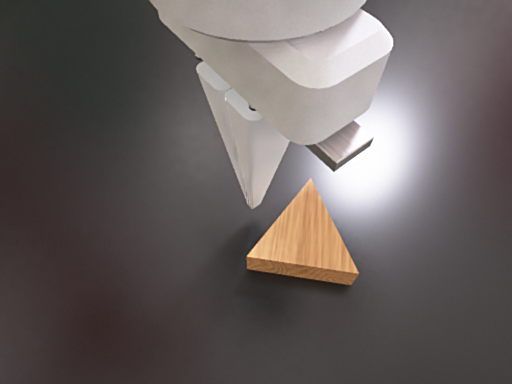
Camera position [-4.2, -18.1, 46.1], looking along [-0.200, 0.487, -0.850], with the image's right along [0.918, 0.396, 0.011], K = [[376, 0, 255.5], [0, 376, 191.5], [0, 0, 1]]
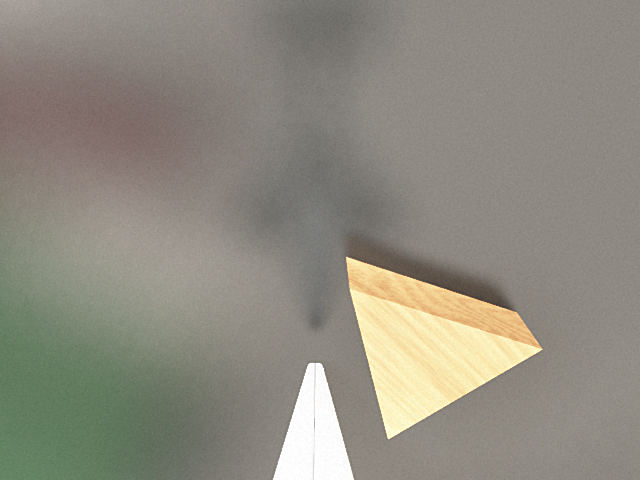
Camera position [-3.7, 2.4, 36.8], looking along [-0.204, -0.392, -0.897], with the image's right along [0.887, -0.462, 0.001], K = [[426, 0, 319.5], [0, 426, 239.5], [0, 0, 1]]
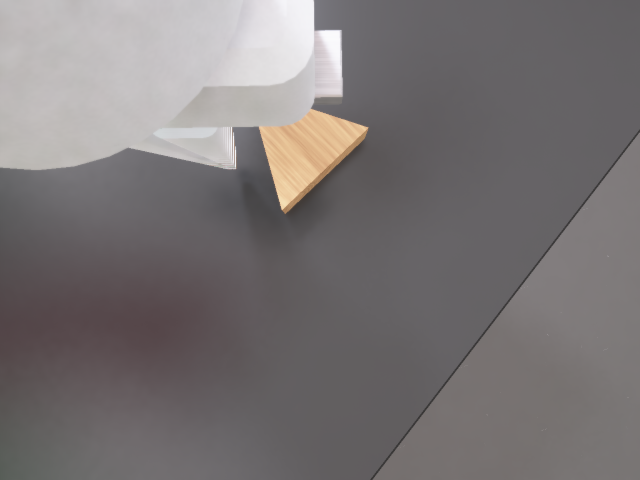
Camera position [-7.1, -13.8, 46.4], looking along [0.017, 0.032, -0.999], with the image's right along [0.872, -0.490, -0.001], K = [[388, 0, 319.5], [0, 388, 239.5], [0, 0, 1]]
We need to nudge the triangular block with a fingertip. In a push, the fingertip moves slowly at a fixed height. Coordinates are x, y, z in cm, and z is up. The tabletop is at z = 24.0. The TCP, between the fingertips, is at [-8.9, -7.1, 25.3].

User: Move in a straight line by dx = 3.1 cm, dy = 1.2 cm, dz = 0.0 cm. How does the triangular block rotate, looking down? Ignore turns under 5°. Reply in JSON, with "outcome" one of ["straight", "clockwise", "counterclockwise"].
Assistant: {"outcome": "clockwise"}

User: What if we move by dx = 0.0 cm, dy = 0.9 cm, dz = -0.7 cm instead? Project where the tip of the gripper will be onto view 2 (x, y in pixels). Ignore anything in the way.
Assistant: [303, 337]

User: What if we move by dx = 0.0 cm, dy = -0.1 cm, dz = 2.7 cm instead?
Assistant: [316, 436]
